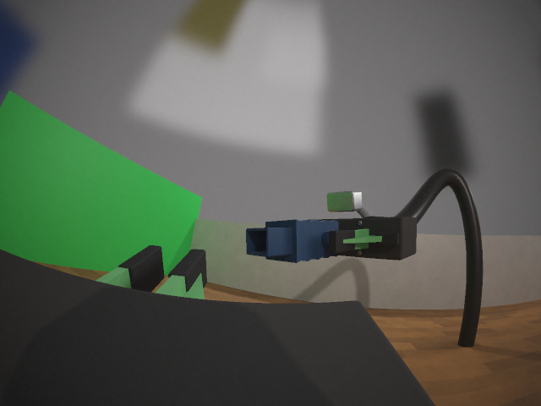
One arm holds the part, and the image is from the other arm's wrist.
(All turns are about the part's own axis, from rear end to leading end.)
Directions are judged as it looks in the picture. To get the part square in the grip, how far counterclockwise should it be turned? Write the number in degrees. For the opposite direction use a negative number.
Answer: -2
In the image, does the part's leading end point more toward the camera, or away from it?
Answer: toward
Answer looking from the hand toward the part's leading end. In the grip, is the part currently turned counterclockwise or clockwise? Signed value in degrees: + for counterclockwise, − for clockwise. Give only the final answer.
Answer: -2
